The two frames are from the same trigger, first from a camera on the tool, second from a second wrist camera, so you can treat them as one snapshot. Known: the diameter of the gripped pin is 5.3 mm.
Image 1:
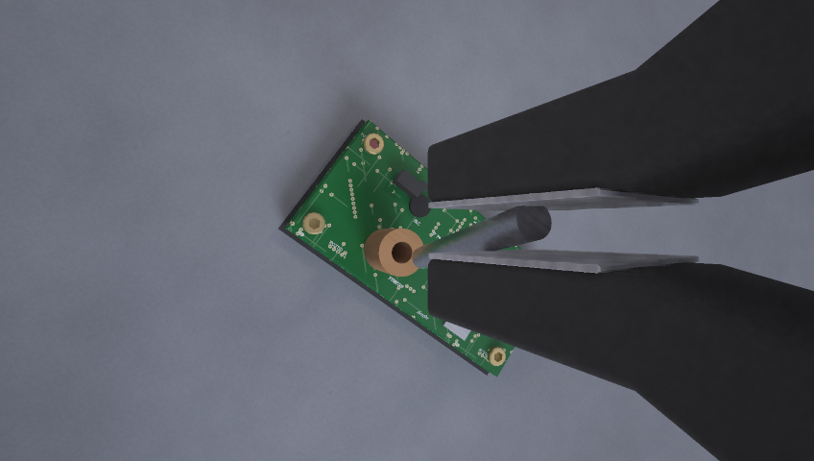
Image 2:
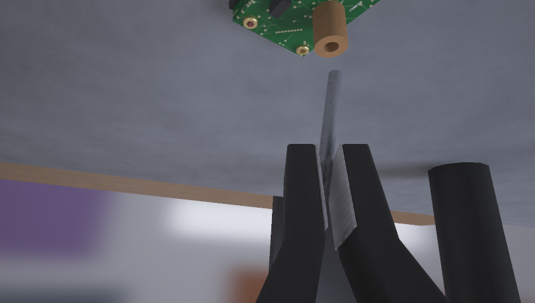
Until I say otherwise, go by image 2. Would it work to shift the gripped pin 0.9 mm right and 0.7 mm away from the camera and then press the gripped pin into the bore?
No. That move goes the wrong way. Swing the gripped pin's tail end 10° right, pivoting on its leading end. Move the gripped pin 0.9 mm left and 0.7 mm away from the camera. Then guide it straight in.
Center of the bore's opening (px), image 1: (402, 252)
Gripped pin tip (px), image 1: (422, 257)
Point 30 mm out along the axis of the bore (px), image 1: (450, 260)
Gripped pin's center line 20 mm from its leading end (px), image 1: (454, 247)
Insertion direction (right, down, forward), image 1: [-0.33, 0.00, 0.94]
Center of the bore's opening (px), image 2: (331, 47)
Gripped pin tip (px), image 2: (335, 73)
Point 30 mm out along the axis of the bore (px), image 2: (337, 118)
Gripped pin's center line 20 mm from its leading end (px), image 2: (329, 123)
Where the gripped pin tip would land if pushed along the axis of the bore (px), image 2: (333, 45)
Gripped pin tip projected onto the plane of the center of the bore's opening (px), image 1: (405, 255)
